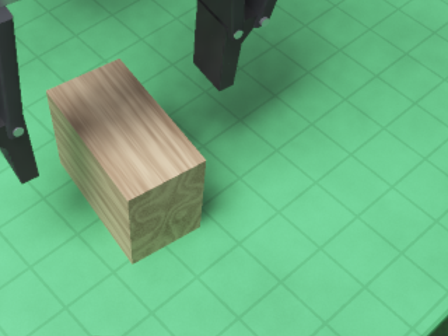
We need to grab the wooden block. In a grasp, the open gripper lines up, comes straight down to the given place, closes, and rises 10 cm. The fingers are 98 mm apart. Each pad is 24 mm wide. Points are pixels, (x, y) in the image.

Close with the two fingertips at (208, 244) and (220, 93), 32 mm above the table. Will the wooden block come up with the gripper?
No
